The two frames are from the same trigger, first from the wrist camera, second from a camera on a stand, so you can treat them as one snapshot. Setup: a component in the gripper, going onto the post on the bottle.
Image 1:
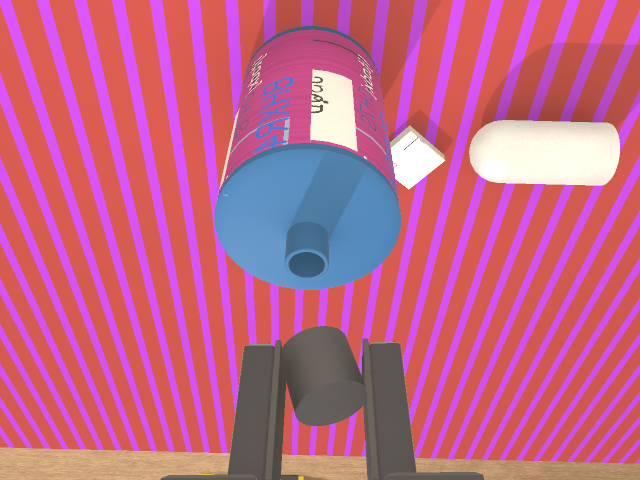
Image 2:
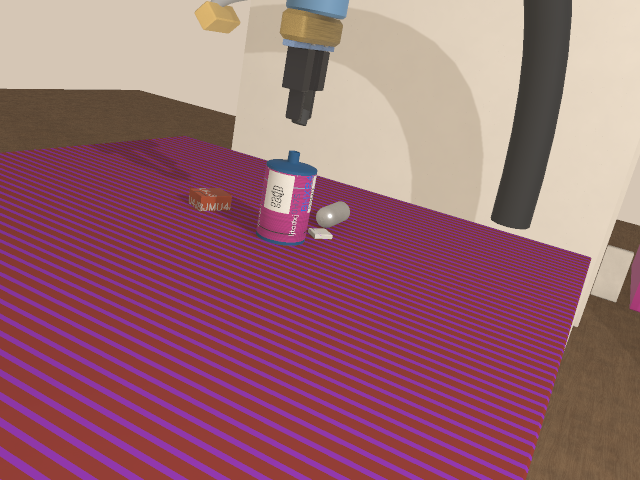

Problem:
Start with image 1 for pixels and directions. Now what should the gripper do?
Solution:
Swing the component's tail end 16° left, pivoting on its leading end. Shift the component 2 mm left and 2 mm to the far side. Then guide it straight on.
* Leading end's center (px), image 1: (313, 348)
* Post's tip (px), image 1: (306, 265)
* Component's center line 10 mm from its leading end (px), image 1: (324, 382)
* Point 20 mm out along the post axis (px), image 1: (305, 318)
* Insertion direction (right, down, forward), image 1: [0.00, -0.68, 0.73]
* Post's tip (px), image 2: (294, 151)
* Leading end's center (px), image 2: (298, 123)
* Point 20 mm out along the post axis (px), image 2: (297, 134)
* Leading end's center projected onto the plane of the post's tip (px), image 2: (294, 151)
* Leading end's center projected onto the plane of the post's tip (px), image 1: (314, 260)

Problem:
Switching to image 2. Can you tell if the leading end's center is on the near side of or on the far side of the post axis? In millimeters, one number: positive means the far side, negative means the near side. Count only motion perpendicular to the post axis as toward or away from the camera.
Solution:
3
